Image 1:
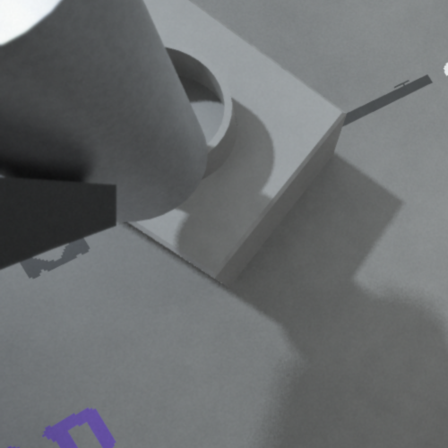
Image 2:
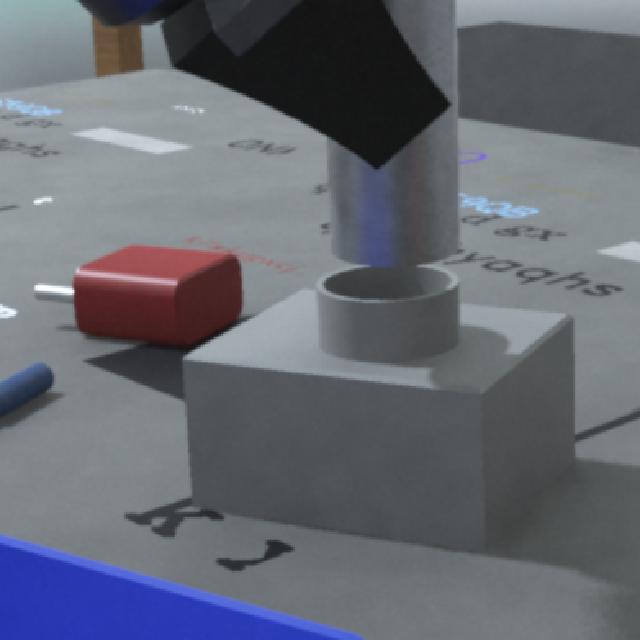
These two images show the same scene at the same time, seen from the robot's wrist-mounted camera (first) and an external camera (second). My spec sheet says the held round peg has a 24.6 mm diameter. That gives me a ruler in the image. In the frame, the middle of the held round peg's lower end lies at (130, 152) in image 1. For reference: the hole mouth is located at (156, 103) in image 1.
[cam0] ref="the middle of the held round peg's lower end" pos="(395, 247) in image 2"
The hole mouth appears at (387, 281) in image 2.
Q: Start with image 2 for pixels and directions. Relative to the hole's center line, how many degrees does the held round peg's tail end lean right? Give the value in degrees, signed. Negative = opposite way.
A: 0
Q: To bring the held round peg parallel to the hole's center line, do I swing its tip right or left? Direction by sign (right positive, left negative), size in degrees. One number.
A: 0
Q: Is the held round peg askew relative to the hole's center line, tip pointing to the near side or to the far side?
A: far side
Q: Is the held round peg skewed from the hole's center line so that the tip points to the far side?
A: yes
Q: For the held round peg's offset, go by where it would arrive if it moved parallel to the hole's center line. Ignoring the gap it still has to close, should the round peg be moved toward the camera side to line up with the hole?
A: No
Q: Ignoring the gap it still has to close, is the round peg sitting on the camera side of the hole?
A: Yes
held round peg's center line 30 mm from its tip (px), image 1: (51, 75)
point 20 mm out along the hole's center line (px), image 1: (126, 49)
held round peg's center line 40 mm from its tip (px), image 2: (389, 38)
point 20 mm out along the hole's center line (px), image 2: (383, 183)
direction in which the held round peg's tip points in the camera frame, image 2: [0.03, 0.95, 0.30]
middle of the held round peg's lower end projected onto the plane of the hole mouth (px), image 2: (397, 301)
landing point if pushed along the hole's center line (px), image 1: (146, 171)
